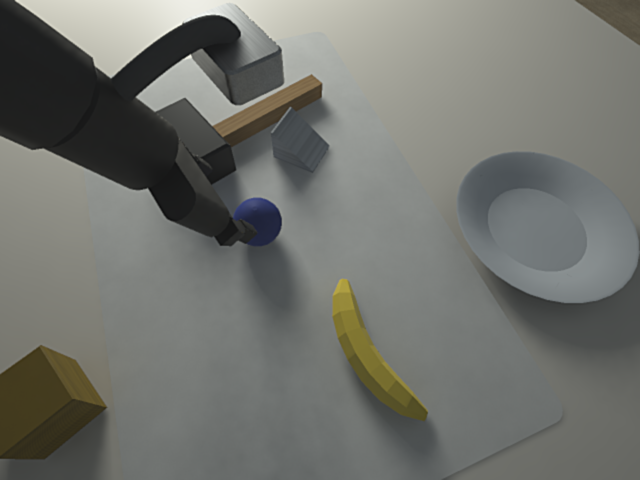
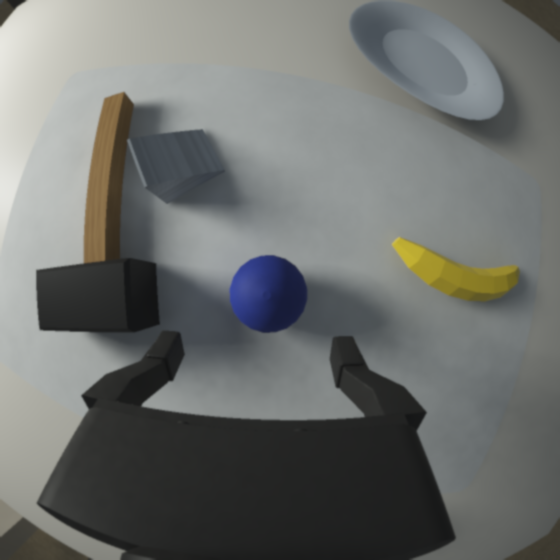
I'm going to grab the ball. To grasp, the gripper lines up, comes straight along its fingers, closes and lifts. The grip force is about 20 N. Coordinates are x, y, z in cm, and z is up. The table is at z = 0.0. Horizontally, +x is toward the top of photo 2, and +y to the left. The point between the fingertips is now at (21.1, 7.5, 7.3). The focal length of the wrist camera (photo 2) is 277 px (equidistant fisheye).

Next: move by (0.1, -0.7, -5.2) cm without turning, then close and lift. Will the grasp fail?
Yes

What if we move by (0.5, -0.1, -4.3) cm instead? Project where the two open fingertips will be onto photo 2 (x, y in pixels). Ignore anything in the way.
(207, 321) and (319, 324)

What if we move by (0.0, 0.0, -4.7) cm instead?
(207, 329) and (316, 332)

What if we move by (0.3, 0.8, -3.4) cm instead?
(188, 326) and (305, 330)
